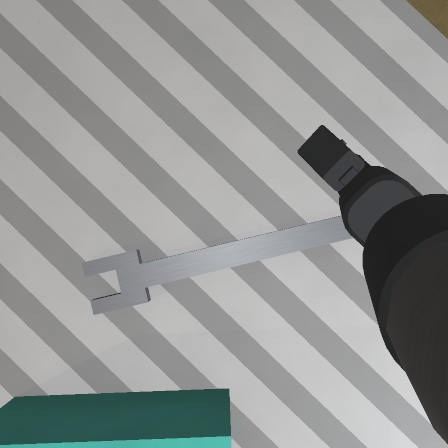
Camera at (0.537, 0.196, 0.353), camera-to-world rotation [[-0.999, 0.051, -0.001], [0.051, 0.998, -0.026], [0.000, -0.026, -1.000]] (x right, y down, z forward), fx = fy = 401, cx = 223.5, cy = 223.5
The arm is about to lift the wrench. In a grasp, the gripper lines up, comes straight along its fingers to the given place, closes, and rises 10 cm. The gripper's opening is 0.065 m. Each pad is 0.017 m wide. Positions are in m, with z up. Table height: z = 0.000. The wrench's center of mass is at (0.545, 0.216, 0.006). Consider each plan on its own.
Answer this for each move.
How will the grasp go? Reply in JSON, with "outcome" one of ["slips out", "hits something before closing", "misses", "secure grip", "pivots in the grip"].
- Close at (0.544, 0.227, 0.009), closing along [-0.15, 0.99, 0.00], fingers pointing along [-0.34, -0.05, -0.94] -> {"outcome": "secure grip"}
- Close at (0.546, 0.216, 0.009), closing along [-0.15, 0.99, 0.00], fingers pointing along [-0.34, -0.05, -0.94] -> {"outcome": "secure grip"}
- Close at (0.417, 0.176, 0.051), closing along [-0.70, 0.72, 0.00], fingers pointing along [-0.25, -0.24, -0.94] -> {"outcome": "misses"}
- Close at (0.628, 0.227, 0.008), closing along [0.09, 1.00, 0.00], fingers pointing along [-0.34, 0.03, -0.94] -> {"outcome": "pivots in the grip"}
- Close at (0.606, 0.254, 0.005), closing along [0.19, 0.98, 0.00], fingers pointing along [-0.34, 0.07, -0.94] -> {"outcome": "hits something before closing"}
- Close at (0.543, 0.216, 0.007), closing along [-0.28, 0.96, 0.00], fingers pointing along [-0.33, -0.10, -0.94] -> {"outcome": "secure grip"}
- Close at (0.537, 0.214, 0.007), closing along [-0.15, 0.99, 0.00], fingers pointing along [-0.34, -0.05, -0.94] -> {"outcome": "secure grip"}
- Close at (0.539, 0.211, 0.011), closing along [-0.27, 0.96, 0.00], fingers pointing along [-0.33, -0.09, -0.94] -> {"outcome": "secure grip"}
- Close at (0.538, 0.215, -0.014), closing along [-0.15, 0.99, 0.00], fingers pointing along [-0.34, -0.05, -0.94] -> {"outcome": "hits something before closing"}
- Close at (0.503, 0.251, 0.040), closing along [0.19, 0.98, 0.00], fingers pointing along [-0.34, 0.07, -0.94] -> {"outcome": "misses"}
